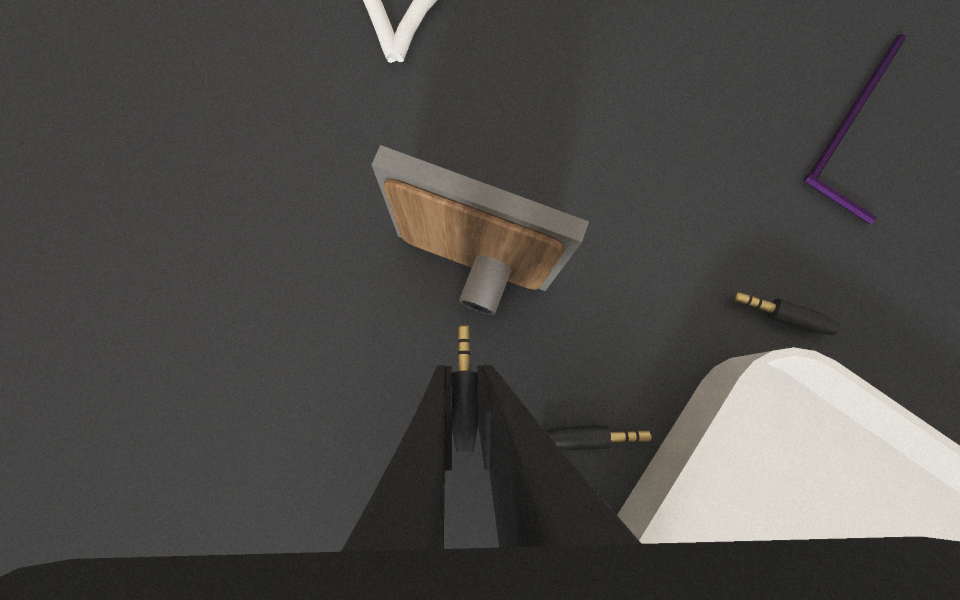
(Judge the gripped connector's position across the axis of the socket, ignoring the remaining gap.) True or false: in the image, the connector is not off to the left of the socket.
False

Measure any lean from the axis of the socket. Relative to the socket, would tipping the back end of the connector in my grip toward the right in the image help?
No

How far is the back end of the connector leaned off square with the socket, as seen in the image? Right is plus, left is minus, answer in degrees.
21°

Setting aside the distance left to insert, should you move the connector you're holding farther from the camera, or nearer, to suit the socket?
Farther

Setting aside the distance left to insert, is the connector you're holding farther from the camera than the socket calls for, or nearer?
Nearer

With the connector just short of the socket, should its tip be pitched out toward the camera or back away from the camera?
Out toward the camera
